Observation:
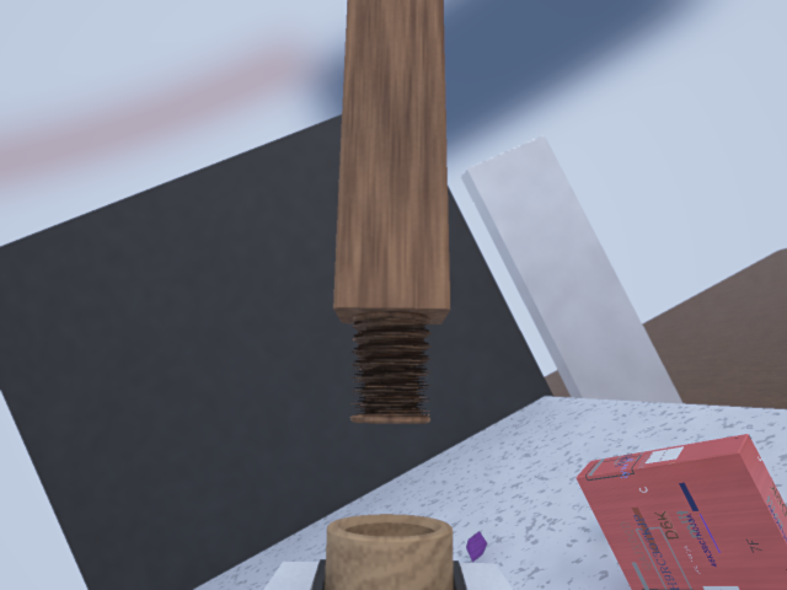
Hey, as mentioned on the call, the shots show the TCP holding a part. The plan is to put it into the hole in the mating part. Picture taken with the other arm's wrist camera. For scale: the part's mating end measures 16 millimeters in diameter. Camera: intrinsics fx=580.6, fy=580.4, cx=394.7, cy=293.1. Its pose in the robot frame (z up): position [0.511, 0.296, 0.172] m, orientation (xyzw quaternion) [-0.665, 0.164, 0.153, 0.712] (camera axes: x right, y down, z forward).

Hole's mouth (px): [389, 525]
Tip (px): [390, 422]
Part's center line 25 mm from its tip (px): [392, 294]
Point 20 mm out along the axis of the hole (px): [391, 418]
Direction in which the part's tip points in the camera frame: [-0.01, 0.98, -0.19]
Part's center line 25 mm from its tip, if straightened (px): [392, 294]
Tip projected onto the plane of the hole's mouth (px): [389, 528]

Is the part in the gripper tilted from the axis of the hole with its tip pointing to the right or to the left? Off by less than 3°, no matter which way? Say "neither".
neither

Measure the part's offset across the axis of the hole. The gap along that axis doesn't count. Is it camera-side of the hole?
Yes.

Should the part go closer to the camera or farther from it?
Farther

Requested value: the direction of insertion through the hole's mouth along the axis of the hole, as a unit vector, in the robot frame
[-0.44, -0.12, -0.89]

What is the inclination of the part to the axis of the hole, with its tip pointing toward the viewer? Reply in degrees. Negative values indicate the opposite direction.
0

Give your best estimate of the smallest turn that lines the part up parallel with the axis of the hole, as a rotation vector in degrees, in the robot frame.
[0, 0, 0]
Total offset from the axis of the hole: 3 mm
